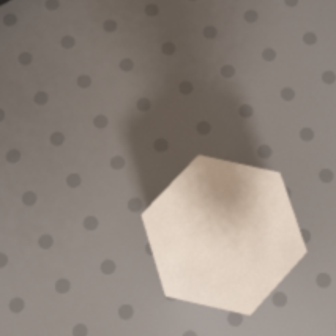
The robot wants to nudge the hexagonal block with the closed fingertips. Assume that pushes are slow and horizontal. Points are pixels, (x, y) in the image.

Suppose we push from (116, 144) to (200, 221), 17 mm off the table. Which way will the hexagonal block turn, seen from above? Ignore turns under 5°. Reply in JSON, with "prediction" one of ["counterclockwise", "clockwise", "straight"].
{"prediction": "straight"}
